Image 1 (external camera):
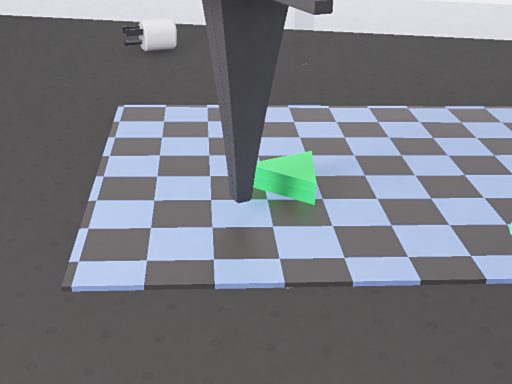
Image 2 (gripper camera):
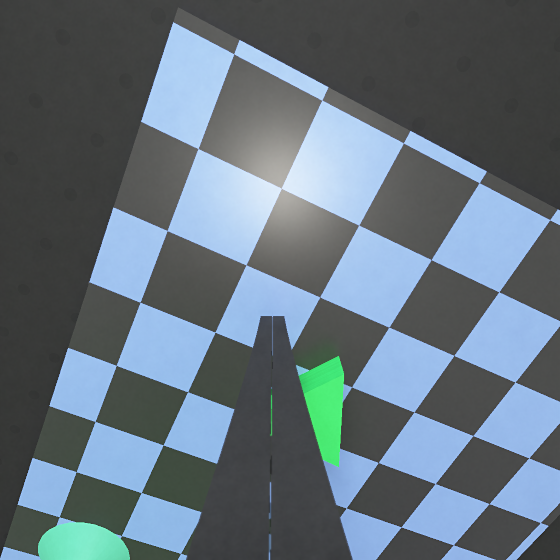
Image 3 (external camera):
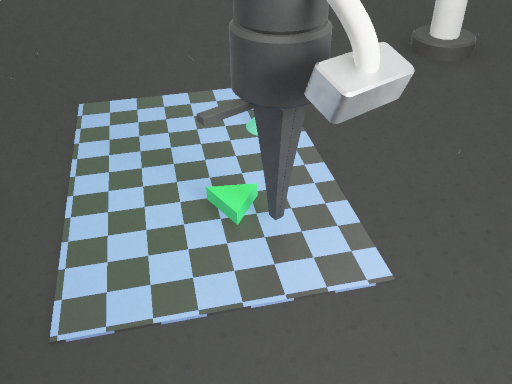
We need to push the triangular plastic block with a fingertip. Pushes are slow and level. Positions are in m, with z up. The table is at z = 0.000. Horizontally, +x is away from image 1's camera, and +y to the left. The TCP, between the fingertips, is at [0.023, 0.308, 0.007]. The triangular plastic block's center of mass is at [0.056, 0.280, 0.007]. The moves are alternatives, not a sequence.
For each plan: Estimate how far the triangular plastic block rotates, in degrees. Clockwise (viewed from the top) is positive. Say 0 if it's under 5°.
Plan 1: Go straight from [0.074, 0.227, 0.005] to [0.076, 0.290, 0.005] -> -56
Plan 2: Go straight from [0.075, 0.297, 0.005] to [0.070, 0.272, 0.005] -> 24
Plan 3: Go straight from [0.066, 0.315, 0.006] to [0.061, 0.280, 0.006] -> 0
